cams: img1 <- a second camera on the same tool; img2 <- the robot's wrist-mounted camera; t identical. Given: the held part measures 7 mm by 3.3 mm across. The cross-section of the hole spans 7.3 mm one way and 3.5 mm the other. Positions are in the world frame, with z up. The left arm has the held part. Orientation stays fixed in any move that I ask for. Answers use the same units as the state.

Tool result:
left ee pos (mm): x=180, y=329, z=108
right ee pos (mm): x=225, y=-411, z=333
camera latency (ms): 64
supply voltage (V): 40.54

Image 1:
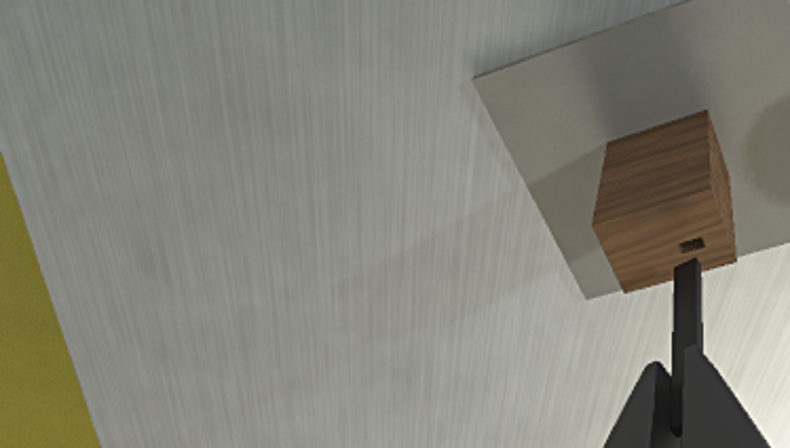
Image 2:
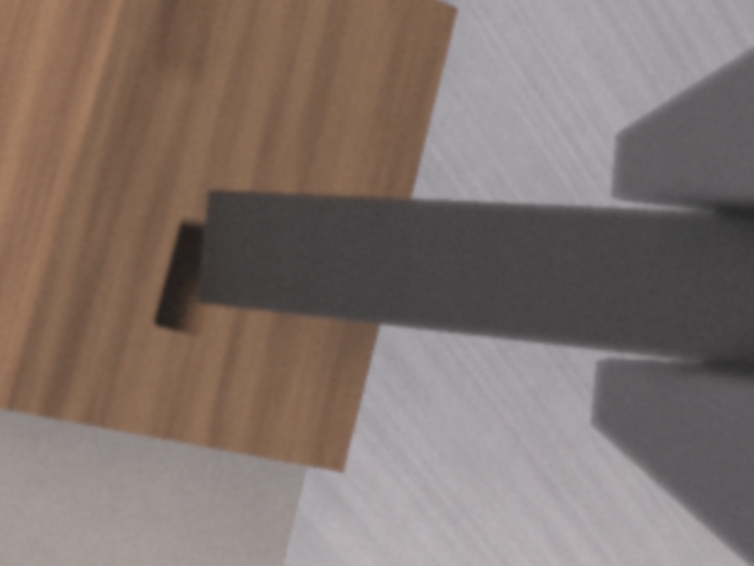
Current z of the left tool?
108 mm
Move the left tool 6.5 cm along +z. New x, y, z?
x=180, y=329, z=173
